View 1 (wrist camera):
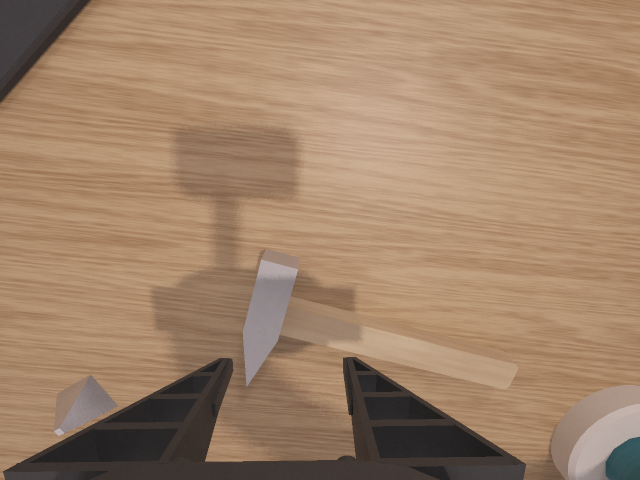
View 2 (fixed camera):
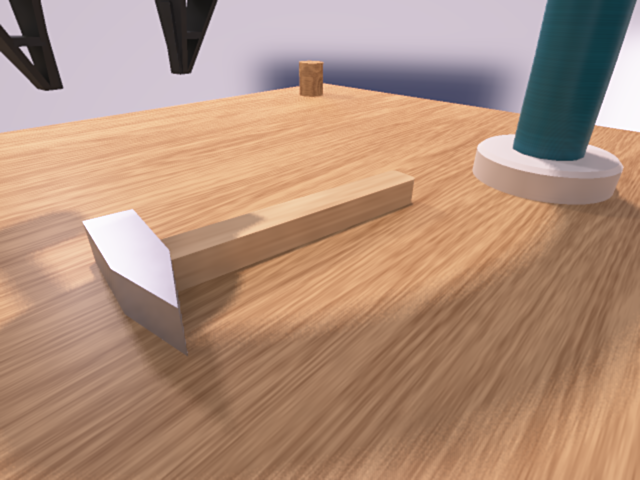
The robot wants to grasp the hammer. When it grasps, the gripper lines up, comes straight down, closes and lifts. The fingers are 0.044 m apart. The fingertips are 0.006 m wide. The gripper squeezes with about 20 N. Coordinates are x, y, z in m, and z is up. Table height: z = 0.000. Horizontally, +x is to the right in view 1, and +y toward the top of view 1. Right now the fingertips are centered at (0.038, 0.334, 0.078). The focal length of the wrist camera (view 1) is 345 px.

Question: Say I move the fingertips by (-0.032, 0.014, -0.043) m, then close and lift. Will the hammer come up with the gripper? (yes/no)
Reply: no

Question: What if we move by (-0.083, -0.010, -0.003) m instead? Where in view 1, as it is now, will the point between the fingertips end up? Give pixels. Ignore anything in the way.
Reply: (89, 381)

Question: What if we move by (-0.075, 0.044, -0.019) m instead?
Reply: (108, 245)

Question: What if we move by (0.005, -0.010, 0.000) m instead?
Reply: (299, 386)

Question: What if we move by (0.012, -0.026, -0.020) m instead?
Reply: (316, 385)

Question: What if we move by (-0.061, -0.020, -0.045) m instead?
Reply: (181, 347)

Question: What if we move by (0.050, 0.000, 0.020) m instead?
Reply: (428, 396)

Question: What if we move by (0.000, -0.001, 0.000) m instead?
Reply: (288, 366)
